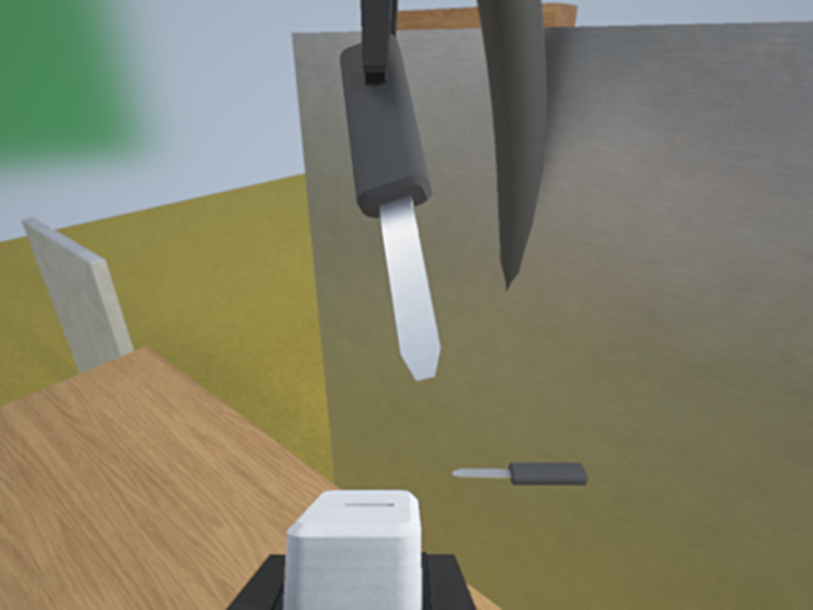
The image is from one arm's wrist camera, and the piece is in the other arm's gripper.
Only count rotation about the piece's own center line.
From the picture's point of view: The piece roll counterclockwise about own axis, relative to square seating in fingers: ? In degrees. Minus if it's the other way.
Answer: +15
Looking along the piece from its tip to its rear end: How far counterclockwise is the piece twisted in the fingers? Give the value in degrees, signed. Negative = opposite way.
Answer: +15
